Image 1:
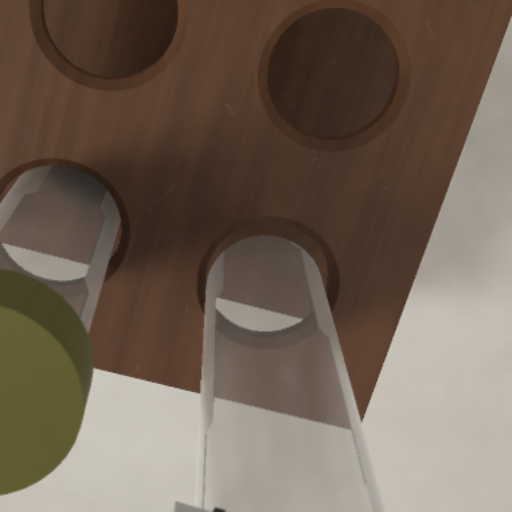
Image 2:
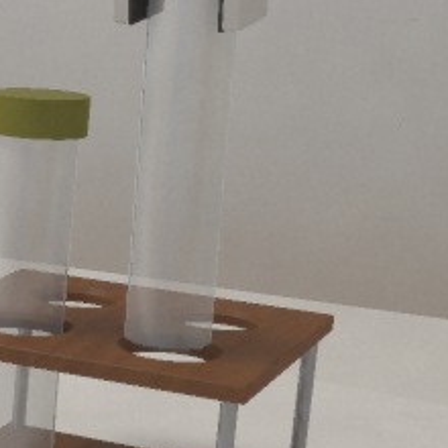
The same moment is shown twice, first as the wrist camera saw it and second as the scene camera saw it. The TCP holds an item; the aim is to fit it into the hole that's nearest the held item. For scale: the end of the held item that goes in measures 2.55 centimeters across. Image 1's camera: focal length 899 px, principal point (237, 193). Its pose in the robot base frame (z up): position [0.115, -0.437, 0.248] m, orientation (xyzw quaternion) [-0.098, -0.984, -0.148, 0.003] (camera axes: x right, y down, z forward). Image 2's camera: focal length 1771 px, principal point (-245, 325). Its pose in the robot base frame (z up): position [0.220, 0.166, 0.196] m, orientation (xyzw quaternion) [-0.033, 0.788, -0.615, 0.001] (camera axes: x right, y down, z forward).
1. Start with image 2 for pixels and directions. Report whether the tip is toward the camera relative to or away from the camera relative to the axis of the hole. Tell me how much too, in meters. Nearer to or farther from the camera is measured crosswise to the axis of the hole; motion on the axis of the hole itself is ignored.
0.0003 m toward

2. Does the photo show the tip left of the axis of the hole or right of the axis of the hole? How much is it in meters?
0.0010 m left

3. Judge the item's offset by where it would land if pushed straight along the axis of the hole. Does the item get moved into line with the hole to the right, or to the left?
right

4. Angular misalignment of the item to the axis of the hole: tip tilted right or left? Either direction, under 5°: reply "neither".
neither
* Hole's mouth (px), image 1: (268, 284)
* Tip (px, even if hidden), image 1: (264, 288)
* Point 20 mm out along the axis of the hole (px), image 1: (274, 323)
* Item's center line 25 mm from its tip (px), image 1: (269, 338)
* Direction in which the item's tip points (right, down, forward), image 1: [-0.01, -0.28, 0.96]
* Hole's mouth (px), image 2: (170, 347)
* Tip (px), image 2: (167, 341)
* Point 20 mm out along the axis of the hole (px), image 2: (176, 283)
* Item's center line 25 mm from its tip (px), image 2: (173, 260)
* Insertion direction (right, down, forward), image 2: [-0.04, 0.97, 0.24]
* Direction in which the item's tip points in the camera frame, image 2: [-0.02, 0.97, 0.23]
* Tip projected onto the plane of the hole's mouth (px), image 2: (166, 347)
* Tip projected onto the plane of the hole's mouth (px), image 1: (263, 285)

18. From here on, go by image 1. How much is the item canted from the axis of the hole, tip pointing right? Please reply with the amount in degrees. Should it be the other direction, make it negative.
1
